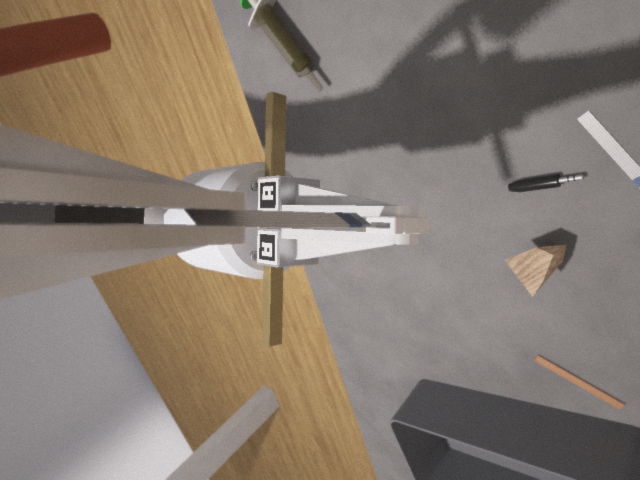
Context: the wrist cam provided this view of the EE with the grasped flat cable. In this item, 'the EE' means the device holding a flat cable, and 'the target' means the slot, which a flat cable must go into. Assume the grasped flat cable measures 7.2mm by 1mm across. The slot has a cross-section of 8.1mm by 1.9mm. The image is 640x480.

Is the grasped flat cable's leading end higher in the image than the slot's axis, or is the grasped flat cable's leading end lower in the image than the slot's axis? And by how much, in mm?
1.6 mm higher

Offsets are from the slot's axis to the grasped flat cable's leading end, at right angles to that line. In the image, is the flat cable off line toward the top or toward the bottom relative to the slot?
Toward the top

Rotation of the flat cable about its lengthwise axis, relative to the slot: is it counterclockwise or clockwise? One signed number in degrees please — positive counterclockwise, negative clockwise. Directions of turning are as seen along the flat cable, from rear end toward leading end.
-30

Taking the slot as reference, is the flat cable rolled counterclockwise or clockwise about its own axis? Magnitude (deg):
30° clockwise

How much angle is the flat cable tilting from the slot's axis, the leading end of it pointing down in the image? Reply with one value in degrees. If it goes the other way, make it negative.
0

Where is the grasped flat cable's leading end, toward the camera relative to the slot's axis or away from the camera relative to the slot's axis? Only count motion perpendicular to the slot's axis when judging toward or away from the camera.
toward

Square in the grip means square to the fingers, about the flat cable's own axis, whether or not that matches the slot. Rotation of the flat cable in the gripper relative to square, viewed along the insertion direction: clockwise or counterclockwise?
Clockwise
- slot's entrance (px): (379,225)
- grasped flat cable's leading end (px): (363,219)
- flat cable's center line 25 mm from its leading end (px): (304,218)
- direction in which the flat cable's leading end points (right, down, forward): [0.71, -0.02, 0.70]
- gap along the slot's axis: 11.7 mm
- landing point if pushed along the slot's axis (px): (384,220)
